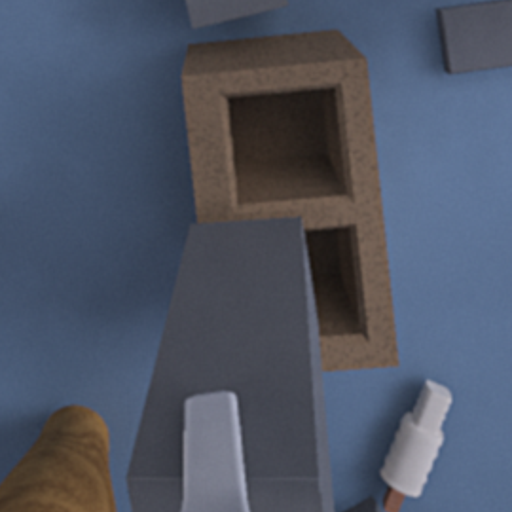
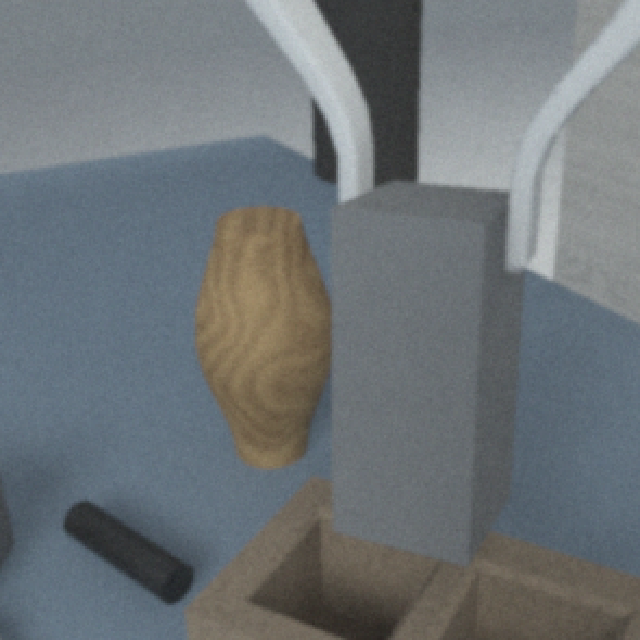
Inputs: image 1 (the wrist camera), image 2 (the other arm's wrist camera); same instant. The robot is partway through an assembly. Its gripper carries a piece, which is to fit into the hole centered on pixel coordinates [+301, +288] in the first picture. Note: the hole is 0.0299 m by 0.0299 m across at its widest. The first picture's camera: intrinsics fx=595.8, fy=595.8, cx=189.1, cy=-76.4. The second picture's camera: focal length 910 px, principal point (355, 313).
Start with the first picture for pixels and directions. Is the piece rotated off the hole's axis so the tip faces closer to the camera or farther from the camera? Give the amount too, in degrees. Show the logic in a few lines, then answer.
If it were straight, the piece would be seen about 32° from end-on
It's seen about 35° from end-on
Its rear end leans 35 - 32 = 3° farther from the camera, so its tip points closer to the camera
=> Closer, 3°

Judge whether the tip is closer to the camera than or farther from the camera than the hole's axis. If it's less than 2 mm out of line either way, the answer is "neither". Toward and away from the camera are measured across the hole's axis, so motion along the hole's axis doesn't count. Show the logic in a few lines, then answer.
The first picture: tip at (253, 273), hole at (301, 288)
The second picture: tip at (424, 513), hole at (346, 572)
Let g be the gap along the axis, d the offset away from the first picture's camera, and s the offset to the right in the first picture
s ≈ -11.9 mm
In the first picture it looks -5.2 mm out along the axis: 0.55 g + 0.83 d + 0.05 s = -5.2
In the second picture it looks 16.4 mm across the axis (right is positive): -0.9 d - 0.43 s = 16.4
Solving: g = 10.5 mm, d = -12.5 mm
=> Closer

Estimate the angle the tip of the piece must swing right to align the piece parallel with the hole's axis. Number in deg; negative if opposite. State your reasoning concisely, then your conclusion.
Tip at (253, 273)
30 mm back along its center line: (247, 368)
If it were straight, that would be at (262, 362)
The difference has a component of 16.2 px left
At about 4.86 px/mm, that's 16.2 / 4.86 = 3.3 mm
Its rear end leans asin(3.3 / 30) = 6° that way, so its tip points right
=> -6

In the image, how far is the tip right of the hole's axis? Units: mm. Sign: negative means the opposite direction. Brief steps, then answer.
Tip at (253, 273), hole at (301, 288)
Gap along the axis ≈ 10.5 mm
Pushed straight in, it lands at (251, 249)
Its miss has a component of 43.5 px left
Scale that way ≈ 3.67 px/mm
Offset = 43.5 / 3.67 = 11.9 mm
=> -11.9

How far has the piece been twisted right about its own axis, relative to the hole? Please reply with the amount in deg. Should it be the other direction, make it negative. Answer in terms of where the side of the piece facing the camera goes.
-3

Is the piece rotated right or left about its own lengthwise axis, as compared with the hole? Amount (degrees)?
Left, 3°

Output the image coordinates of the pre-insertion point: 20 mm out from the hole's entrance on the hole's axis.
(313, 341)

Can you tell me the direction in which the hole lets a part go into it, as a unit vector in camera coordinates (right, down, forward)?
[0.05, -0.02, 1.00]

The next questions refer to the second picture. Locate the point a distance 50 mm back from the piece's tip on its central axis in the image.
(431, 283)

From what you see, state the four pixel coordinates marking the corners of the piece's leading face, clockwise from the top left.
(388, 469), (510, 497), (467, 567), (332, 531)

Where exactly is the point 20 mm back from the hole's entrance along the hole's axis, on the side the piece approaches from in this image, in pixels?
(345, 493)

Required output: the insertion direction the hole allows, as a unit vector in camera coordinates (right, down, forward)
[0.01, 0.90, 0.43]

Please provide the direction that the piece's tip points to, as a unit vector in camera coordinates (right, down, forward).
[0.00, 0.95, 0.32]

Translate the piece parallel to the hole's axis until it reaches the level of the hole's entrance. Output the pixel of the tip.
(423, 553)
